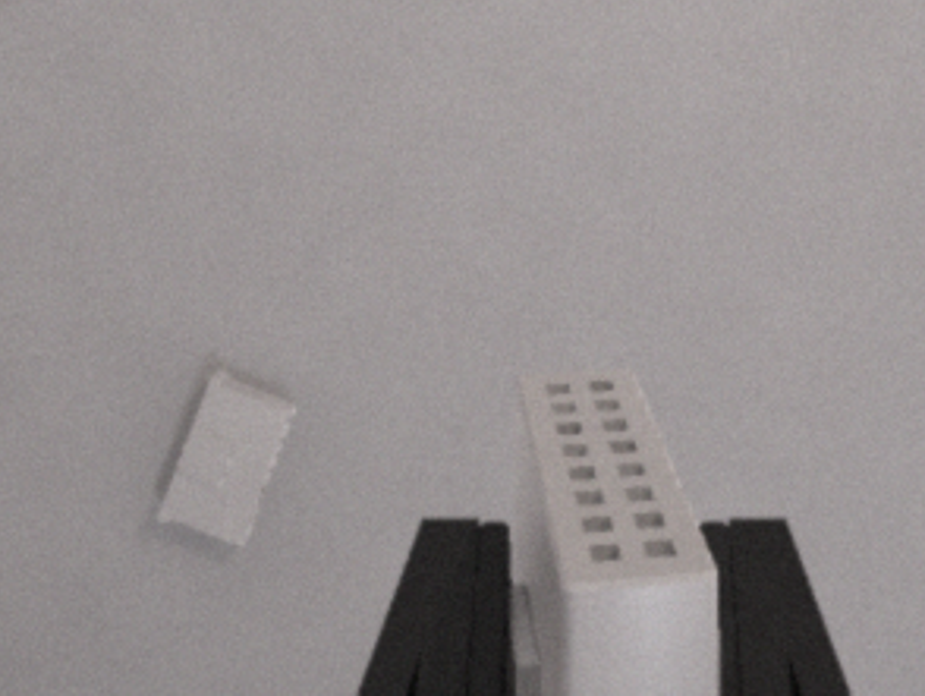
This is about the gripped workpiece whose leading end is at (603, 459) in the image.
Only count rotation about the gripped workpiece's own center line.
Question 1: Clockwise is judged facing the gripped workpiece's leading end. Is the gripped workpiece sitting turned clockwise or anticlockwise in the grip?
anticlockwise
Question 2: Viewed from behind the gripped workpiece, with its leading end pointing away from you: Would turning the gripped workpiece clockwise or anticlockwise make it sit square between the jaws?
anticlockwise
